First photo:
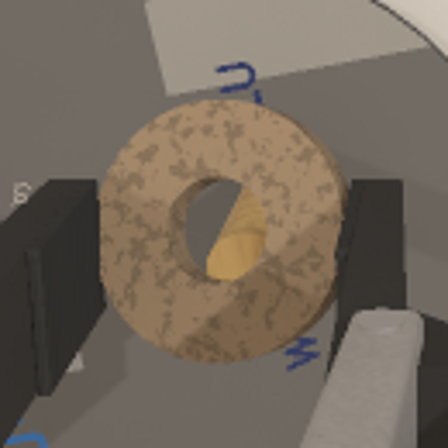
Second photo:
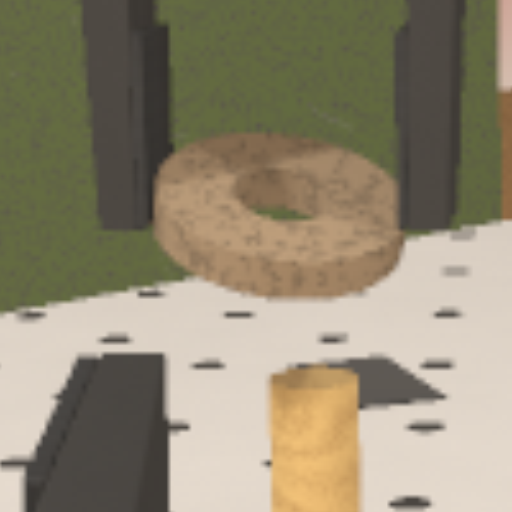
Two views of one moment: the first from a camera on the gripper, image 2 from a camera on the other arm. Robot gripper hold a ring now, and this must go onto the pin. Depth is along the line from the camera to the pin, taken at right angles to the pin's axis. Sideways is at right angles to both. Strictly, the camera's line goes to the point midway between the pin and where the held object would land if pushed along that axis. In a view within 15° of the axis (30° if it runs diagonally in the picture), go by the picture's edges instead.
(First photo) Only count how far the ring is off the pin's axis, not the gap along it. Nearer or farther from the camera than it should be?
nearer
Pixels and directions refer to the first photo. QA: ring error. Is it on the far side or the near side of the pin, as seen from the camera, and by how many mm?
Near side, 14.9 mm
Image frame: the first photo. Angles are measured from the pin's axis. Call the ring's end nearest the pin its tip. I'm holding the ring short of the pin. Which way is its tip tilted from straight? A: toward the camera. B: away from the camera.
B
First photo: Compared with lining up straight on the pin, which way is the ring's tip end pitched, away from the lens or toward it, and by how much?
Away from the lens, 13°
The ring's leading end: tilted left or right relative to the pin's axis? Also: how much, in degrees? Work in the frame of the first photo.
18° right
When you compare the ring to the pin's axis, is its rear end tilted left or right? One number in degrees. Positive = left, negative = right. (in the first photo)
18
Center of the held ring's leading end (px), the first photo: (232, 229)
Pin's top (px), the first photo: (247, 271)
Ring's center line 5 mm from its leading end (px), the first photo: (219, 230)
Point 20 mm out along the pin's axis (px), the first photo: (226, 322)
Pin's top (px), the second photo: (313, 378)
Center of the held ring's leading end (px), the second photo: (277, 233)
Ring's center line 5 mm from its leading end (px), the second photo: (282, 201)
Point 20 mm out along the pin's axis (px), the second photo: (309, 243)
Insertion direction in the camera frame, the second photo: [0.02, 0.98, 0.17]
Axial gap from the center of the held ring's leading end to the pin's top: 24.4 mm
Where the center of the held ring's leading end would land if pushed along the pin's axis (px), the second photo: (282, 405)
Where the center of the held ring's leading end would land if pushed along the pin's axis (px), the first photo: (258, 177)
